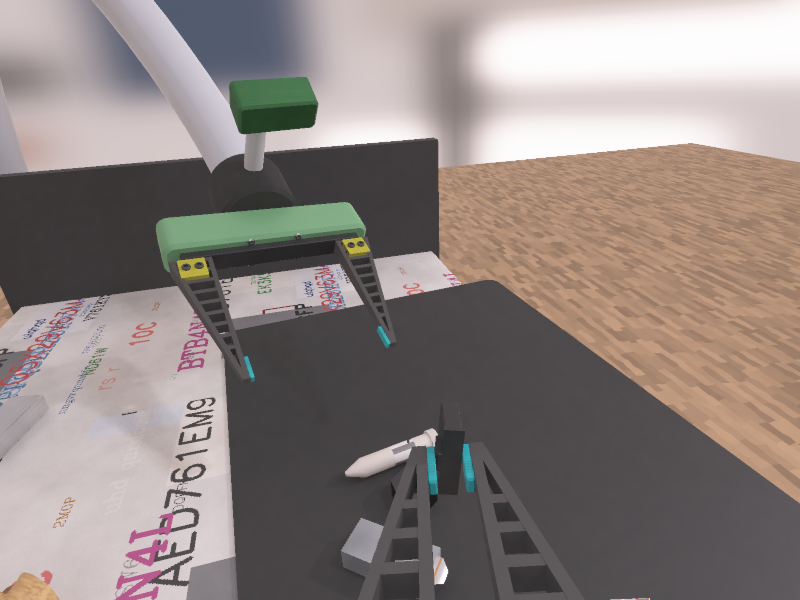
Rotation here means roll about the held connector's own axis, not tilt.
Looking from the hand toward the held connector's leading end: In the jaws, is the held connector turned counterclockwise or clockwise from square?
clockwise
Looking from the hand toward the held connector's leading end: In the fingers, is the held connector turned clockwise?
yes
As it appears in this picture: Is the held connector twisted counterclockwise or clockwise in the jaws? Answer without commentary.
clockwise
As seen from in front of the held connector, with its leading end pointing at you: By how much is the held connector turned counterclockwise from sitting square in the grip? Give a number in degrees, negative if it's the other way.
8
